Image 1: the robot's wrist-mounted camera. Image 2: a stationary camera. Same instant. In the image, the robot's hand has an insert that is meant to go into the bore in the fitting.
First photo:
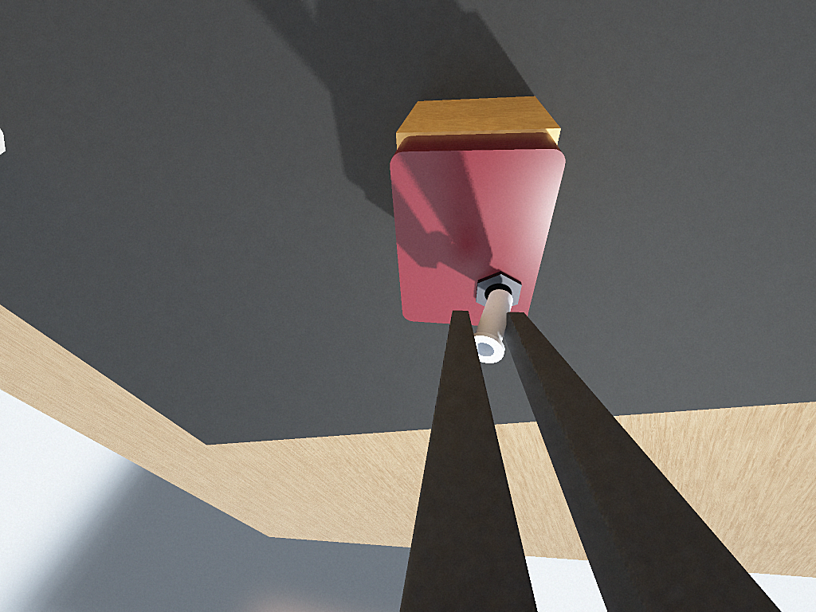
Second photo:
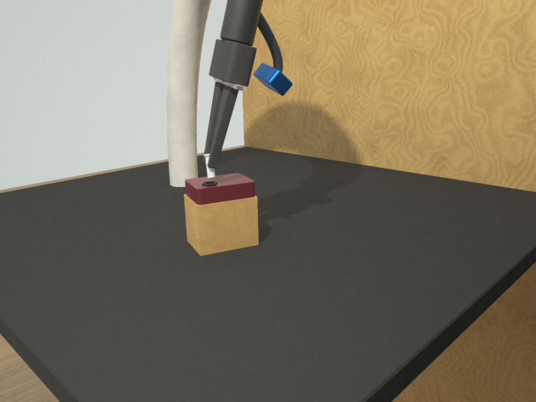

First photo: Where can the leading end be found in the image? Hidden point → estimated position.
[500, 299]
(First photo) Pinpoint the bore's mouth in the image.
[498, 293]
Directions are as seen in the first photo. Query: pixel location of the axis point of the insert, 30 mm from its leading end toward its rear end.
[486, 344]
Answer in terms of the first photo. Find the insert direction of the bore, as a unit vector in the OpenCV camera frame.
[0.16, -0.65, 0.74]
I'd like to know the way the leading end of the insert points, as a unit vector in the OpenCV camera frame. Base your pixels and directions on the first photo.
[0.39, -0.61, 0.69]
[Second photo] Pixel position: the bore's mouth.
[209, 182]
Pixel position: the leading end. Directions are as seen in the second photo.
[211, 177]
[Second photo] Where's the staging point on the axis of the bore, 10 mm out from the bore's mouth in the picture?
[209, 176]
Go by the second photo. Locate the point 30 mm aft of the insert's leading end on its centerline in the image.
[209, 156]
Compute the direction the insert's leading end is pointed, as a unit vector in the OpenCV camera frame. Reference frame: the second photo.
[0.12, 0.99, 0.06]
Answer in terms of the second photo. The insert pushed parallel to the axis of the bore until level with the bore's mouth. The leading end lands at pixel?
[211, 182]
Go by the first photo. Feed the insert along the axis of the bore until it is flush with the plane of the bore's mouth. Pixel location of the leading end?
[499, 289]
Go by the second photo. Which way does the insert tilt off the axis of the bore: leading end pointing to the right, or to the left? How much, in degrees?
right, 3.9 deg
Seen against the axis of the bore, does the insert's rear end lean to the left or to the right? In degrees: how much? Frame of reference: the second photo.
left, 3.9 deg
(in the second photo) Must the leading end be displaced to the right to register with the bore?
no
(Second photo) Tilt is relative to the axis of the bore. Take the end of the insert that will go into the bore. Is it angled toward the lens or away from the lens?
Toward the lens
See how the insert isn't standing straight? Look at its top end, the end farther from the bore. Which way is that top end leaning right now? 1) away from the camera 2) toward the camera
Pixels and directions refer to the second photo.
1
